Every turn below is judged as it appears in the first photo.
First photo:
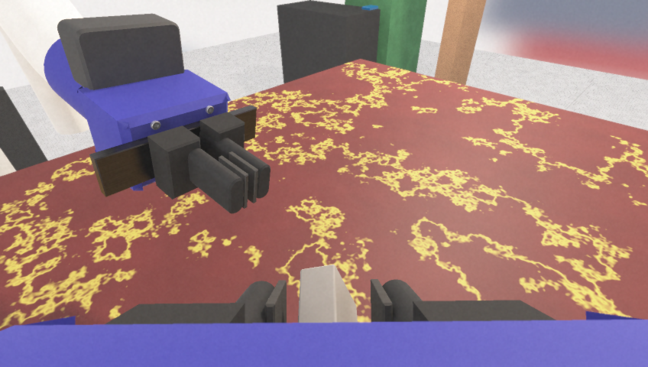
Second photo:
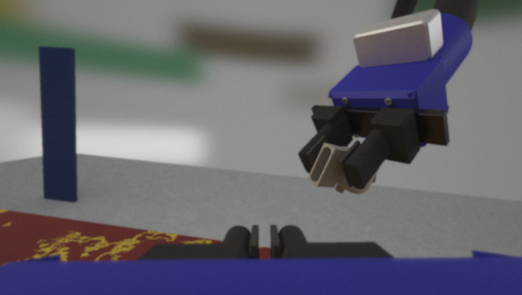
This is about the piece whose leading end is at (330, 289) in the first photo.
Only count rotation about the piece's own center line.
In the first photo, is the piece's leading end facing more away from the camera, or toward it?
away
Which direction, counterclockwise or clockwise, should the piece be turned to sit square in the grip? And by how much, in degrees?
clockwise, 15°
